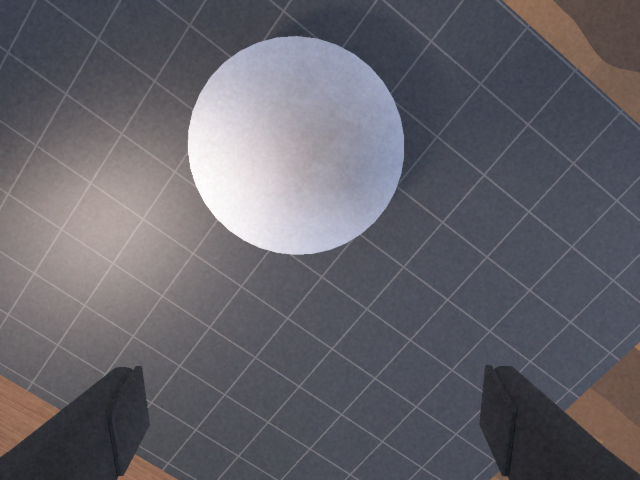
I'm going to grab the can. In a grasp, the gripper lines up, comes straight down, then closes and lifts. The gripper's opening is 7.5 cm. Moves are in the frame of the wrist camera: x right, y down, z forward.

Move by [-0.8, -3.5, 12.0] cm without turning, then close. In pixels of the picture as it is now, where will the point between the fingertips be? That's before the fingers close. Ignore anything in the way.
[299, 238]

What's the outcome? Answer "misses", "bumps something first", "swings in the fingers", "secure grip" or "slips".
slips
